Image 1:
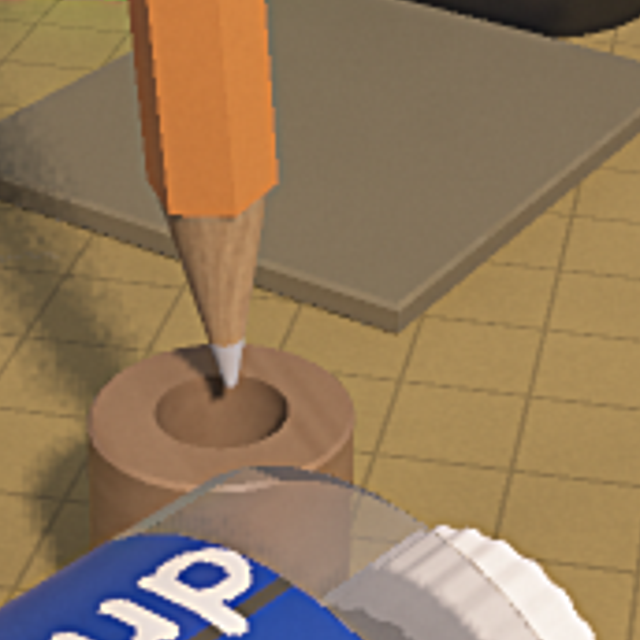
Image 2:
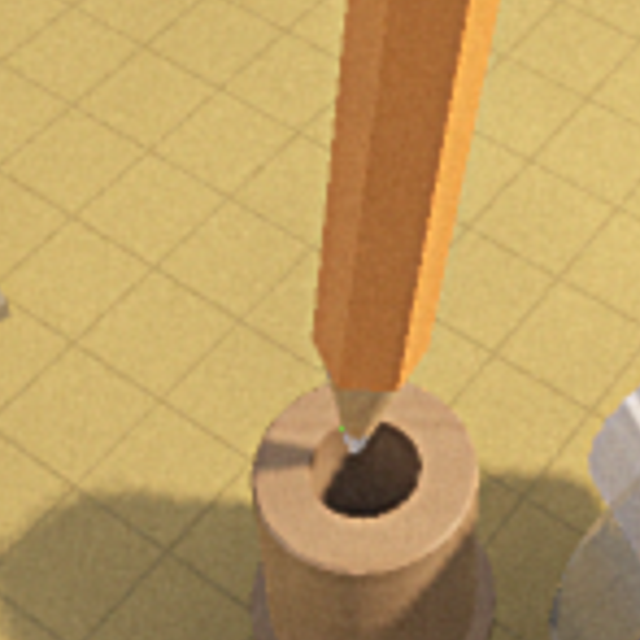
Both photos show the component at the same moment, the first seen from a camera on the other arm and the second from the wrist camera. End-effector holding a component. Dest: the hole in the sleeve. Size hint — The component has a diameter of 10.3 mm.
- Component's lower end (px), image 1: x=230, y=382
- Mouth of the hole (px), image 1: x=222, y=410
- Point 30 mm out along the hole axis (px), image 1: x=223, y=79
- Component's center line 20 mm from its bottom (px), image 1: x=212, y=186
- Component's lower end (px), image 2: x=354, y=448
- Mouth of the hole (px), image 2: x=364, y=468
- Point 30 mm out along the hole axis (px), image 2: x=351, y=275
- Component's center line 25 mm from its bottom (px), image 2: x=374, y=318
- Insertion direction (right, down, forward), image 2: [-0.03, 0.73, 0.69]
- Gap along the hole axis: 1.8 mm
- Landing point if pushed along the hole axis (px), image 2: x=355, y=458
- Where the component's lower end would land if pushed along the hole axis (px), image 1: x=230, y=401
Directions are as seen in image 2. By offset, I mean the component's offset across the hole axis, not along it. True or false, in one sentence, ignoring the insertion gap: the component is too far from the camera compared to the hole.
True, it is too far from the camera.
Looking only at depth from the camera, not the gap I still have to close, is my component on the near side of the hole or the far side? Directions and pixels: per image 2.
It's on the far side.
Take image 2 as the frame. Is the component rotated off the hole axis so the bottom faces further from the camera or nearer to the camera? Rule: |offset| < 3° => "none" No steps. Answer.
Further
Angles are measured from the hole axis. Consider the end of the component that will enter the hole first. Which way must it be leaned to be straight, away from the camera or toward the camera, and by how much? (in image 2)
Toward the camera, 8°
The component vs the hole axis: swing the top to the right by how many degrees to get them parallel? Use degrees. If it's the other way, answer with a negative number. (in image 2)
-6
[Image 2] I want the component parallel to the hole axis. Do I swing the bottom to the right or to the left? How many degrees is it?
6° right
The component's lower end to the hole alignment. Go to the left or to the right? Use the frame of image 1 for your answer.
Left
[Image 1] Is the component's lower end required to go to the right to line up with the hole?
No
